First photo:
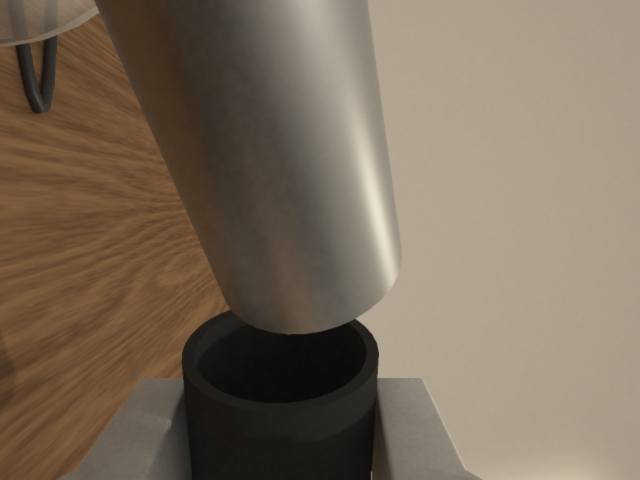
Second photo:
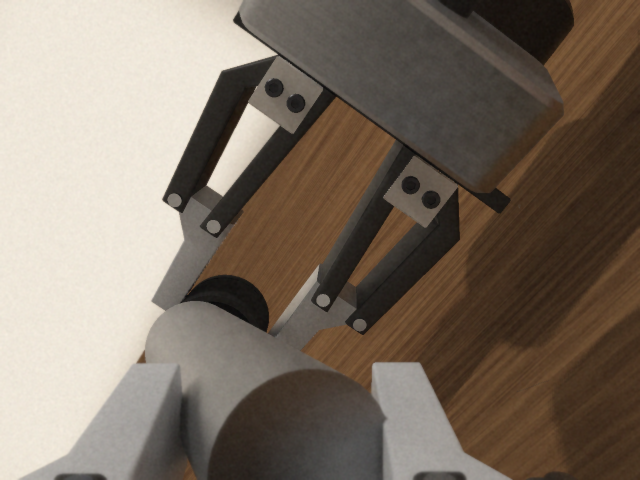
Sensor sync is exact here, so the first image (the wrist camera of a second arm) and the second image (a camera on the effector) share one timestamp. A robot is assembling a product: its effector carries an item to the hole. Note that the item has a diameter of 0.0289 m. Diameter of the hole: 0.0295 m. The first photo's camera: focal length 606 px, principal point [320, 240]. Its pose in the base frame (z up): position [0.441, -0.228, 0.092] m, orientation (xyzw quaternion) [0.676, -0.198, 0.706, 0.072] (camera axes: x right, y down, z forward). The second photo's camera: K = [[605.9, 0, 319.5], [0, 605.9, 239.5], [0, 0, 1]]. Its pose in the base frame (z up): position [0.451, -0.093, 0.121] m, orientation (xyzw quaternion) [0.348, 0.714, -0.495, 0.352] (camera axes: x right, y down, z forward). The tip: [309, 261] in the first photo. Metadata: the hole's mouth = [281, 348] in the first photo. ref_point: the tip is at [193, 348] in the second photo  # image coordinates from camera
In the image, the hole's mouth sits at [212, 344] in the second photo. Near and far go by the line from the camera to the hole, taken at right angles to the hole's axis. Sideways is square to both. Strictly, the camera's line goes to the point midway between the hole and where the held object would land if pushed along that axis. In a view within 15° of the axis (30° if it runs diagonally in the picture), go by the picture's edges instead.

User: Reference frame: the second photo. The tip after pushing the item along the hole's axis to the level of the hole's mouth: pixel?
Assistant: [204, 330]
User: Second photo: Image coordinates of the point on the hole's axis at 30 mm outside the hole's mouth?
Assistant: [194, 378]
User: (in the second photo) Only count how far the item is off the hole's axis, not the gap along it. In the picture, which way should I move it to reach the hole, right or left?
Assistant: right
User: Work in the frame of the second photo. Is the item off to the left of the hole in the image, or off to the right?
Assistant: It's off to the left.
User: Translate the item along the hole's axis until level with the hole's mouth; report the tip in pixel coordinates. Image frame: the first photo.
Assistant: [309, 356]
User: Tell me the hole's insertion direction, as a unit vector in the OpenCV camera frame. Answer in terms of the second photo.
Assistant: [-0.01, -0.16, 0.99]
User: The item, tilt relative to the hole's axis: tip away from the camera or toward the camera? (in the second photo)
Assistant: Away
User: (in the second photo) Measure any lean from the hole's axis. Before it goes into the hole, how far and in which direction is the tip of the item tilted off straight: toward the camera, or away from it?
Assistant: 18° away from the camera
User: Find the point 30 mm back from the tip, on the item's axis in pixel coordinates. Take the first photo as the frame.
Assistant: [262, 91]
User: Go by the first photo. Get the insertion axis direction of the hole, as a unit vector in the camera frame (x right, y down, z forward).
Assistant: [-0.01, 0.92, 0.40]
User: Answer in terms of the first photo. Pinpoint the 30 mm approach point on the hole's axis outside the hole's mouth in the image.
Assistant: [278, 181]
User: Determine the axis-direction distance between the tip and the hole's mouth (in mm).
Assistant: 18 mm
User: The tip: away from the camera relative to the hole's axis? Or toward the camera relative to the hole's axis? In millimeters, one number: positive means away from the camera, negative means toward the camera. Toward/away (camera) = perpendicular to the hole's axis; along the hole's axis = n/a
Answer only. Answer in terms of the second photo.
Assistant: -3
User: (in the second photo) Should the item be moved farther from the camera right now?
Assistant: Yes
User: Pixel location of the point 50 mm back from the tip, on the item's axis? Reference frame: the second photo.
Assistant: [228, 385]
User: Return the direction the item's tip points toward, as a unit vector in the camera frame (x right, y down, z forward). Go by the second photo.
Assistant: [-0.35, 0.00, 0.94]
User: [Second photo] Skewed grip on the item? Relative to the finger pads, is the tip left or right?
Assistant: Left
